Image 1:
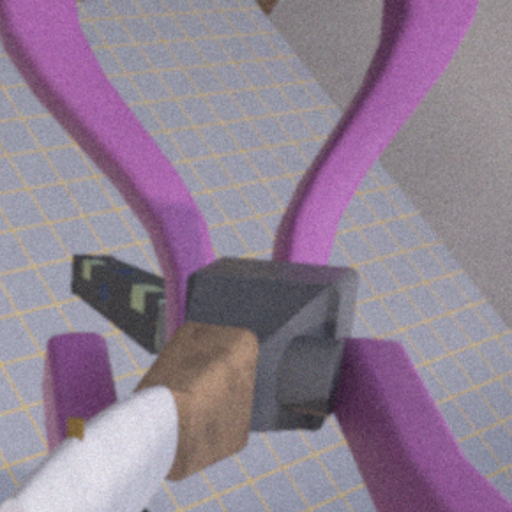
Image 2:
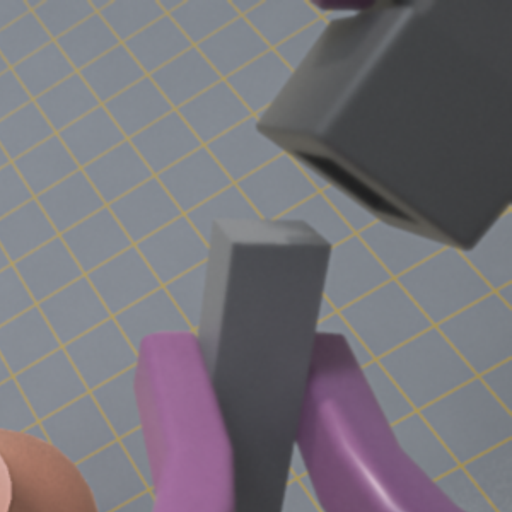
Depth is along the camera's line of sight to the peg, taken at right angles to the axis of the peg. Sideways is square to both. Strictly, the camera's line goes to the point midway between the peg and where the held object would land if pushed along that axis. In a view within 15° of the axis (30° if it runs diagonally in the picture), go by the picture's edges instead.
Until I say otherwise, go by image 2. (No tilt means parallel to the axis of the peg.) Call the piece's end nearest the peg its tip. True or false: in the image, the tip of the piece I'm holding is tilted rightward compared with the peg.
False
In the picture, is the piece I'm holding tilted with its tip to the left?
Yes
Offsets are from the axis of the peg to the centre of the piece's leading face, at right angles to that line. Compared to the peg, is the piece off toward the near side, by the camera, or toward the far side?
Toward the near side, 6 mm.
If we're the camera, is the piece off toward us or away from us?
toward us
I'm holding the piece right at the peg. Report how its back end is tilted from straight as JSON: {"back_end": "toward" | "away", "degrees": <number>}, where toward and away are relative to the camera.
{"back_end": "away", "degrees": 18}
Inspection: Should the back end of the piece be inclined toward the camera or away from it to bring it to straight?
The back end should be inclined 18° toward the camera.
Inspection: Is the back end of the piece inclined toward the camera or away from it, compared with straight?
The back end is inclined 18° away from the camera.
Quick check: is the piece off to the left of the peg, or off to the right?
It's off to the right.
